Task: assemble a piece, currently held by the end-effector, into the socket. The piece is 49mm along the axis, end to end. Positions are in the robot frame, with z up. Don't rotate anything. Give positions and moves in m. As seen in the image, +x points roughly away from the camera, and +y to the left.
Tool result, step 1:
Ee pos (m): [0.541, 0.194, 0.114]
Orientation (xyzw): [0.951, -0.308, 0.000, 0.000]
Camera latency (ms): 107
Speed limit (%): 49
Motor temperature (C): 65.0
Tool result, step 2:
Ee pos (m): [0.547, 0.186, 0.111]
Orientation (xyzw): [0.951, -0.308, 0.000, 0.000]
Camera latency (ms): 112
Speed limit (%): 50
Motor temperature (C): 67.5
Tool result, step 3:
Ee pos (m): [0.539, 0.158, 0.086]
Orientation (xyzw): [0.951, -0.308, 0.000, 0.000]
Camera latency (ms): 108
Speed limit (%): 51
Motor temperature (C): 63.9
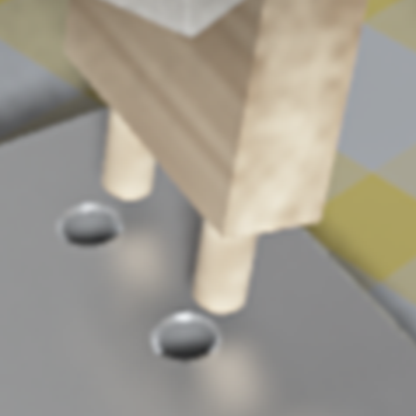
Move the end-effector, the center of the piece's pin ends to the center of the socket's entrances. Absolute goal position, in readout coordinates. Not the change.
[0.536, 0.161, 0.084]
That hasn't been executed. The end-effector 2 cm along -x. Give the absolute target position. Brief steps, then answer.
Now at [0.539, 0.158, 0.086]
Move by [-0.020, 0.000, 0.000]
x: 0.539 - 0.020 = 0.519
y: 0.158 + 0.000 = 0.158
z: 0.086 + 0.000 = 0.086
Answer: [0.519, 0.158, 0.086]
